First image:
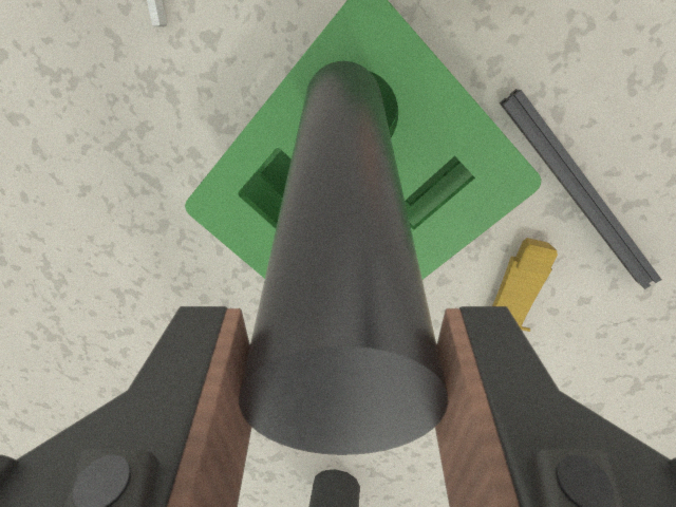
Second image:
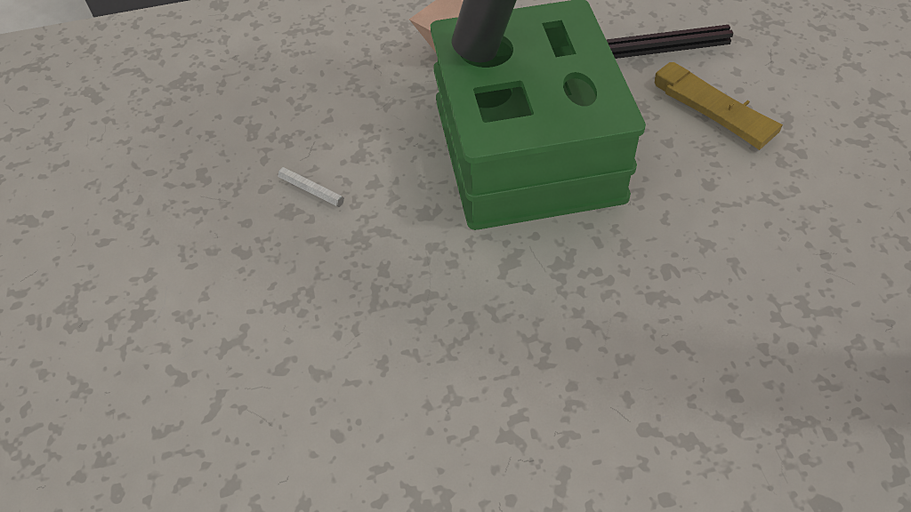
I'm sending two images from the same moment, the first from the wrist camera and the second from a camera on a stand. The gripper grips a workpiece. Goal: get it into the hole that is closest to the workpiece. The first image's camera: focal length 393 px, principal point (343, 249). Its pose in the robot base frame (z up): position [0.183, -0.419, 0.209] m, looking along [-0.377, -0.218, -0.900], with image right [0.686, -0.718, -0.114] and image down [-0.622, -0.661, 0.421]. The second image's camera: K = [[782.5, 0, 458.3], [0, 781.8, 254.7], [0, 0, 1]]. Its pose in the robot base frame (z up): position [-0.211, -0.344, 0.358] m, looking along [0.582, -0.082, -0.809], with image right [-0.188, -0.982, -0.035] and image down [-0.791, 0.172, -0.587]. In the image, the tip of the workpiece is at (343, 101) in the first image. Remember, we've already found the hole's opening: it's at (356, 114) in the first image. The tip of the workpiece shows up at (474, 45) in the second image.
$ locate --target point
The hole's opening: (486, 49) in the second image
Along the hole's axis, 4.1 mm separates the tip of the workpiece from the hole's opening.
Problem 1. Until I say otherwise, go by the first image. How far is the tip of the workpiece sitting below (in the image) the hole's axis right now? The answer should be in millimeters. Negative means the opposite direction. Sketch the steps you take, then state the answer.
Tip at (343, 101), hole at (356, 114)
Gap along the axis ≈ 4.1 mm
Pushed straight in, it lands at (344, 100)
Its miss has a component of 14.2 px up in the image
Scale that way ≈ 2.71 px/mm
Offset = 14.2 / 2.71 = 5.2 mm
So: -5.2

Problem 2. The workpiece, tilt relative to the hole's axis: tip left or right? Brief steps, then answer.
Tip at (343, 101)
50 mm back along its center line: (343, 163)
If it were straight, that would be at (321, 117)
The difference has a component of 20.0 px right
At about 3.63 px/mm, that's 20.0 / 3.63 = 5.5 mm
Its back end leans asin(5.5 / 50) = 6° that way, so its tip points left
So: Left

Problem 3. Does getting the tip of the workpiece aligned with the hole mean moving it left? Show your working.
Tip at (343, 101), hole at (356, 114)
Gap along the axis ≈ 4.1 mm
Pushed straight in, it lands at (344, 100)
Its miss has a component of 11.9 px left
Scale that way ≈ 2.55 px/mm
Offset = 11.9 / 2.55 = 4.7 mm
So: No

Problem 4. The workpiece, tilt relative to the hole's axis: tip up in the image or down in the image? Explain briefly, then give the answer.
Tip at (343, 101)
50 mm back along its center line: (343, 163)
If it were straight, that would be at (321, 117)
The difference has a component of 46.8 px down in the image
At about 3.74 px/mm, that's 46.8 / 3.74 = 12.5 mm
Its back end leans asin(12.5 / 50) = 14° that way, so its tip points up in the image
So: Up
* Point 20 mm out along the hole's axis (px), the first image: (351, 121)
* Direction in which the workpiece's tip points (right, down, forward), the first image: [0.00, -0.64, 0.77]
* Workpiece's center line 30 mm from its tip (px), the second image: (487, 6)
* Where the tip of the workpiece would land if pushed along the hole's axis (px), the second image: (474, 50)
